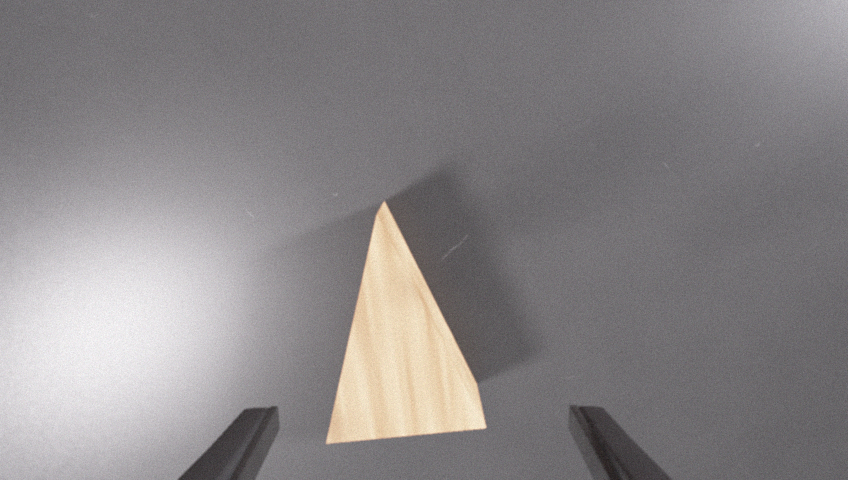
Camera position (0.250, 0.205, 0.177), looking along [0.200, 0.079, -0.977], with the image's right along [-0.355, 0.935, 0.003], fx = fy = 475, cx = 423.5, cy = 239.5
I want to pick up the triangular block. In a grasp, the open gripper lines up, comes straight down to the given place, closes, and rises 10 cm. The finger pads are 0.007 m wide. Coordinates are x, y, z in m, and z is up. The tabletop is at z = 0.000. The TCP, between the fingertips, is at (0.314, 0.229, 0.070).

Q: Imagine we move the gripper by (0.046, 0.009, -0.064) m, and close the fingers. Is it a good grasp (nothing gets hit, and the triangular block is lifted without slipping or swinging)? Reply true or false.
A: false
